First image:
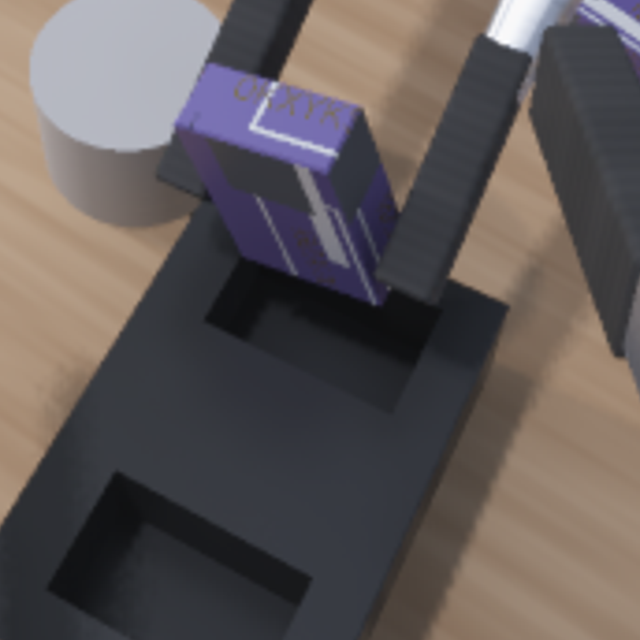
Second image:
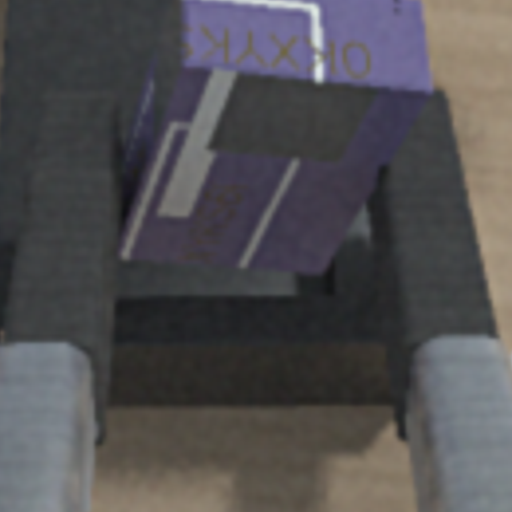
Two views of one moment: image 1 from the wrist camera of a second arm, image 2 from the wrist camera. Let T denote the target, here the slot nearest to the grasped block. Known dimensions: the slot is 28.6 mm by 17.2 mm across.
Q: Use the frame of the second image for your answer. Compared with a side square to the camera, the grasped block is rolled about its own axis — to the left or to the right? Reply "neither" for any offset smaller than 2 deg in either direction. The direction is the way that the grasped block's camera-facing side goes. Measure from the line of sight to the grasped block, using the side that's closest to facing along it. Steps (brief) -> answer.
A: Across its tip, its midline runs from (114, 216) to (318, 233)
Square to the camera, that would run from (122, 181) to (312, 268)
So it's rolled about 23° to the right
So: right
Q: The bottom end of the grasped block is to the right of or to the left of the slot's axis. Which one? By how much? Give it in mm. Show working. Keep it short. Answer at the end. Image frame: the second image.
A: Tip at (217, 224), slot at (199, 219)
Gap along the axis ≈ 9.4 mm
Pushed straight in, it lands at (218, 258)
Its miss has a component of 17.6 px to the right
Scale that way ≈ 9.38 px/mm
Offset = 17.6 / 9.38 = 1.9 mm
So: 1.9 mm right
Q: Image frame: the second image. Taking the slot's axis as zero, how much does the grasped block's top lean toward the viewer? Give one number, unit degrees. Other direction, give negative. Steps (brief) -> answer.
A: Tip at (217, 224)
30 mm back along its center line: (293, 59)
If it were straight, that would be at (215, 90)
The difference has a component of 33.3 px away from the viewer
At about 10.53 px/mm, that's 33.3 / 10.53 = 3.2 mm
Its top leans asin(3.2 / 30) = 6° that way, so its tip points toward the viewer
So: -6
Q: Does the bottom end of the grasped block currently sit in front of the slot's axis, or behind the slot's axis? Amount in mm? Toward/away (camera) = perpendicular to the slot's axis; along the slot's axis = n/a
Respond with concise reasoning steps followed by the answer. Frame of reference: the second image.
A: The second image: tip at (217, 224), slot at (199, 219)
The first image: tip at (326, 252), slot at (322, 315)
Let g be the gap along the axis, d the offset away from the second image's camera, and s the offset to the right in the second image
s ≈ 1.9 mm
In the second image it looks -0.7 mm out along the axis: 0.38 g + 0.93 d - 0.01 s = -0.7
In the first image it looks 8.5 mm out along the axis: 0.44 g - 0.85 d + 0.29 s = 8.5
Solving: g = 9.3 mm, d = -4.5 mm
So: 4.5 mm in front
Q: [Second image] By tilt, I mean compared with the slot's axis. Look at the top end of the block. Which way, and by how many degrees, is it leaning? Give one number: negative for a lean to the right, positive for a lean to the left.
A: -13°
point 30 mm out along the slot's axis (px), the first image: (332, 207)
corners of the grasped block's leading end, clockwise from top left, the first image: (274, 200), (411, 245), (382, 307), (243, 257)
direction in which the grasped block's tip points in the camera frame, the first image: [0.29, 0.60, 0.75]
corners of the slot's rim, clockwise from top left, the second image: (69, 147), (329, 145), (335, 294), (62, 297)
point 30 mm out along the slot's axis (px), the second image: (193, 93)
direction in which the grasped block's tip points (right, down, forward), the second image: [-0.23, 0.56, 0.80]
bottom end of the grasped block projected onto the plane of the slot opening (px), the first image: (323, 283)
